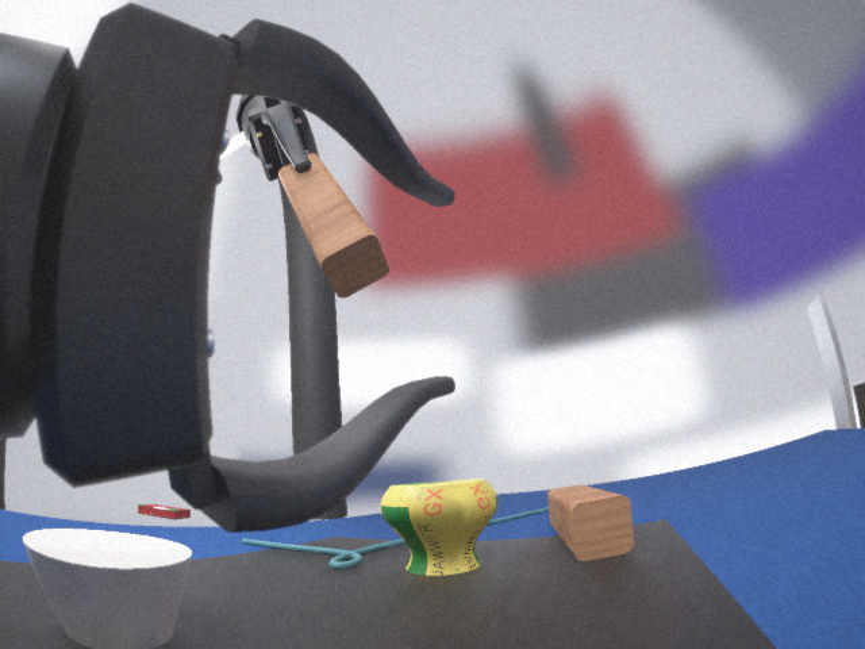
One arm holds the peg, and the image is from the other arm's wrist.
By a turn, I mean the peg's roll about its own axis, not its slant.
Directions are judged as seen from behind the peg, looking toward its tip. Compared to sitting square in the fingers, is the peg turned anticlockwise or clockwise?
clockwise
